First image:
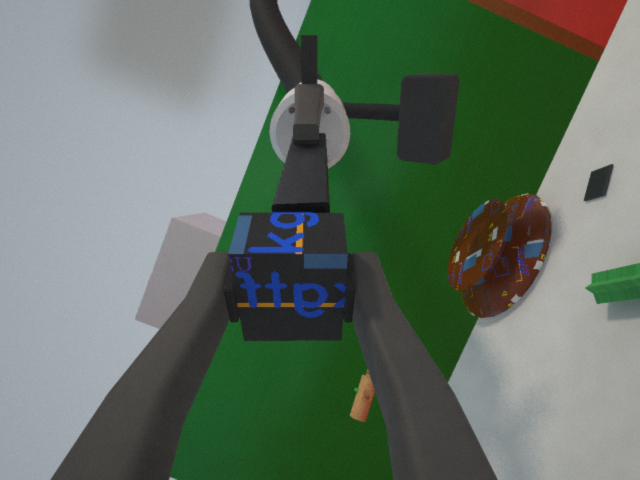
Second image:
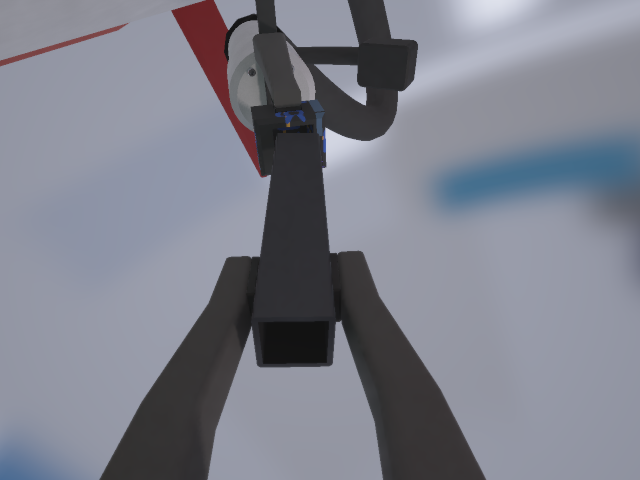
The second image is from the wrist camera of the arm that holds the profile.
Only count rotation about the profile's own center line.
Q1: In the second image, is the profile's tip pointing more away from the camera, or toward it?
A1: Away
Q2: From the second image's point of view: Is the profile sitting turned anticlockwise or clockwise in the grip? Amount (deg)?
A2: 3.1° clockwise
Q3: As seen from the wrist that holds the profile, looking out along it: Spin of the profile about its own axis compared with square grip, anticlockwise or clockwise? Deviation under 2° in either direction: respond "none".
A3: Clockwise
